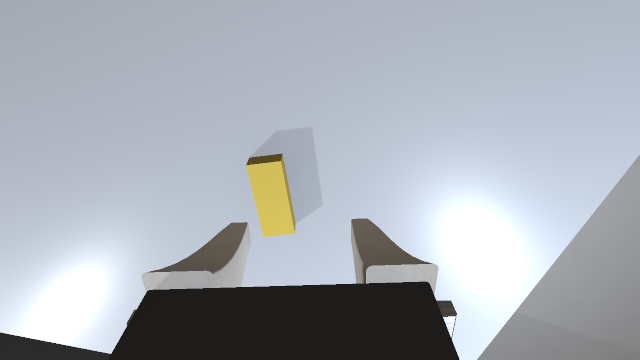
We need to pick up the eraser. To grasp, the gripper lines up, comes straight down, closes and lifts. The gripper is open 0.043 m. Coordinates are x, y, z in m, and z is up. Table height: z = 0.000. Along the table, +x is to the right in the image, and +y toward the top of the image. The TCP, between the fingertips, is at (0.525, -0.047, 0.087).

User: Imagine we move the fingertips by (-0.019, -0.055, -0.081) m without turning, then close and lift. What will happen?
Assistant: It's held firmly, and lifts cleanly.

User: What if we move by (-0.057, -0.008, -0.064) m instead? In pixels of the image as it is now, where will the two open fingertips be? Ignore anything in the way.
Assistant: (171, 180) and (244, 178)

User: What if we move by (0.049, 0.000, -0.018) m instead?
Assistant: (360, 209) and (452, 206)

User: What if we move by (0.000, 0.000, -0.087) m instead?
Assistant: (272, 152) and (339, 150)

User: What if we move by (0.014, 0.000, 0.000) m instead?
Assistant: (282, 232) and (384, 229)

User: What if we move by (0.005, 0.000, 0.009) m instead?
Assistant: (258, 245) and (365, 242)

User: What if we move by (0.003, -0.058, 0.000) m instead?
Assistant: (266, 327) and (352, 325)

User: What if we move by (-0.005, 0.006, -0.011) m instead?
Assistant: (241, 206) and (338, 203)
